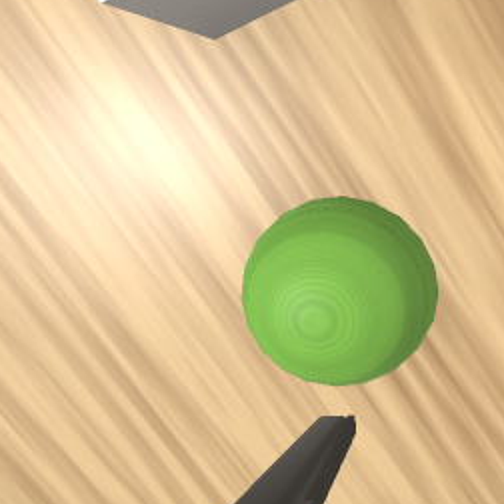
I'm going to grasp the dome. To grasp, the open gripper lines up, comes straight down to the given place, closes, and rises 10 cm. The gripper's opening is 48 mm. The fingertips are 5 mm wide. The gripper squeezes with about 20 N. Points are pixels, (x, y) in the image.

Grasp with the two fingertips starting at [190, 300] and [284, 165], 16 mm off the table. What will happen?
The fingers miss it, and close on air.
